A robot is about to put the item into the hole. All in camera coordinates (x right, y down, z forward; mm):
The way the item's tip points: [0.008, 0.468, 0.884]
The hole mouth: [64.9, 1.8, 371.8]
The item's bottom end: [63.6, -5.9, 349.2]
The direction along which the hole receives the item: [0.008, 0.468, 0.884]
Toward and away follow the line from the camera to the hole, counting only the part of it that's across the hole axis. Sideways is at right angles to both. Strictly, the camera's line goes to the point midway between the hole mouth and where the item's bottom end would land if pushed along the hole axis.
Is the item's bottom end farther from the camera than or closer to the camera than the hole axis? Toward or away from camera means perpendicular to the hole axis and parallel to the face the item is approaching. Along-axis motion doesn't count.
closer

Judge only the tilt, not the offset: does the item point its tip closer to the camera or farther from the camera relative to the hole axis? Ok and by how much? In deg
0°

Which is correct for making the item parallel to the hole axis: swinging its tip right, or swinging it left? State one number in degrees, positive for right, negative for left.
0
